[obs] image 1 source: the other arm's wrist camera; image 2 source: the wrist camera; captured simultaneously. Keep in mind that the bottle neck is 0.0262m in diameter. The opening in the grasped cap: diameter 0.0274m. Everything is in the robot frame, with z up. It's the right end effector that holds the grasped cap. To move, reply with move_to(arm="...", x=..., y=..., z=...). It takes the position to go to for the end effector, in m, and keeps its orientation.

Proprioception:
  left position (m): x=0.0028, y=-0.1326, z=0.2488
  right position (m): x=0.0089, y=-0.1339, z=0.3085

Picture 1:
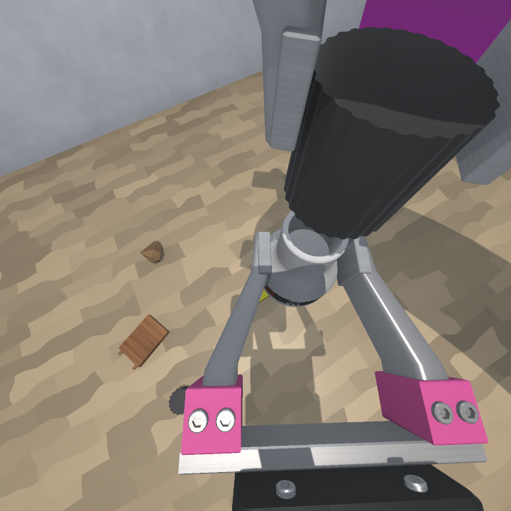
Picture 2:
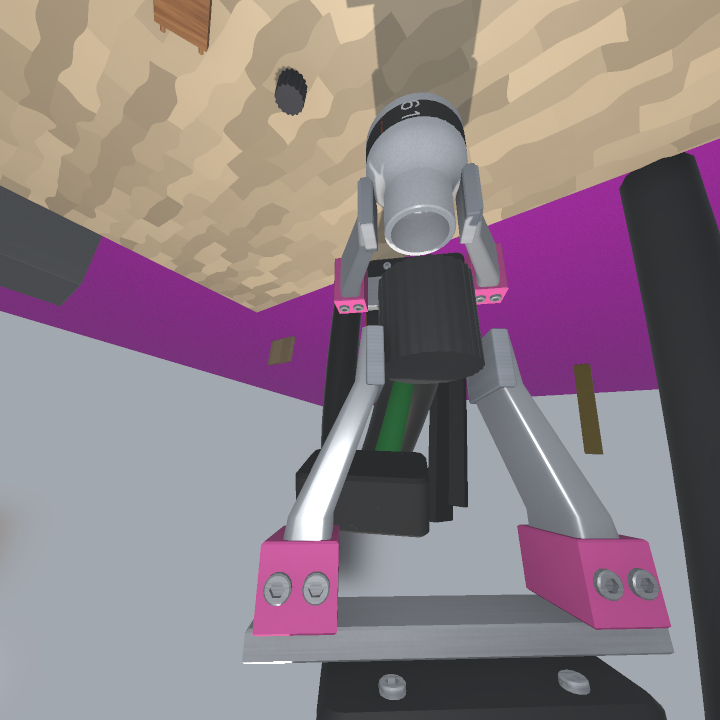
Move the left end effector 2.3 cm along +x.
move_to(arm="left", x=0.0258, y=-0.1326, z=0.2488)
